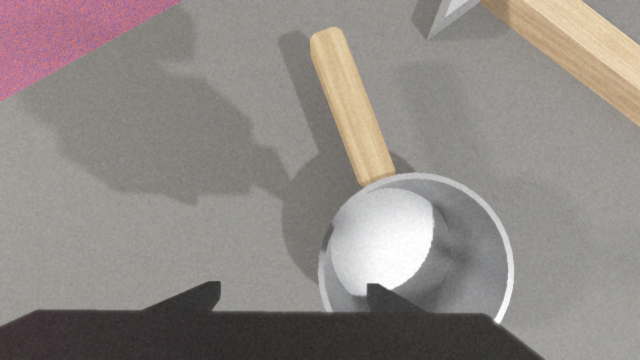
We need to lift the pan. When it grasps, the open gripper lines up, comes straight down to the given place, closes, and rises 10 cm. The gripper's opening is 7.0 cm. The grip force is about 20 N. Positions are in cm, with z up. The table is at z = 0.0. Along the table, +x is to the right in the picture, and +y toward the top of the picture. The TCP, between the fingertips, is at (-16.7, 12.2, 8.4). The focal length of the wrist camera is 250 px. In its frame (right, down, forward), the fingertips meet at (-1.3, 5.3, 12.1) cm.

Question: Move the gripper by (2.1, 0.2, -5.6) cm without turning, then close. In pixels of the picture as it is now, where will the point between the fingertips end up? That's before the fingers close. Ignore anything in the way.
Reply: (330, 252)

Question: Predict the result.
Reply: It's held firmly, and lifts cleanly.

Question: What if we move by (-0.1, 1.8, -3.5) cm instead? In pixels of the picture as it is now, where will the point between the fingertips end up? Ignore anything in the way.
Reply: (296, 236)

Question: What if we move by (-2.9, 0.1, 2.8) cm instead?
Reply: (206, 320)
